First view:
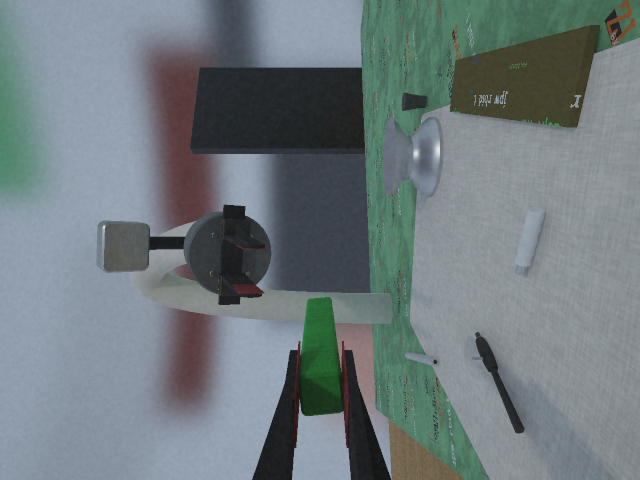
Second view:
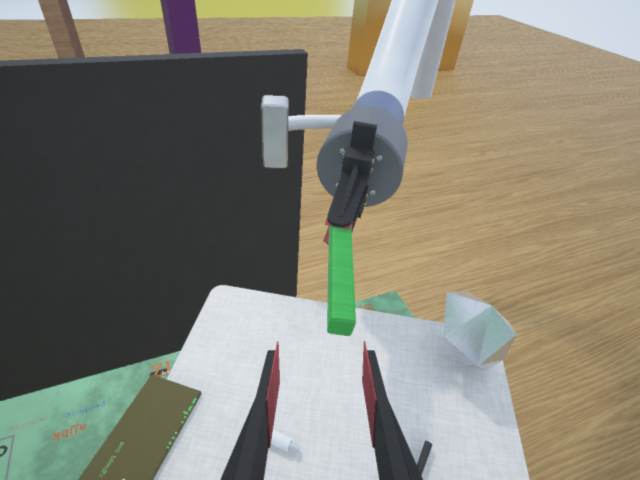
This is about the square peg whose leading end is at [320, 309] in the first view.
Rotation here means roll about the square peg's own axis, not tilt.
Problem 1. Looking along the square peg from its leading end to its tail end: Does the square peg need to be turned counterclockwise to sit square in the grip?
yes
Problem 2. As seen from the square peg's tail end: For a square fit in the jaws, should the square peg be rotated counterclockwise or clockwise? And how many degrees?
6° clockwise
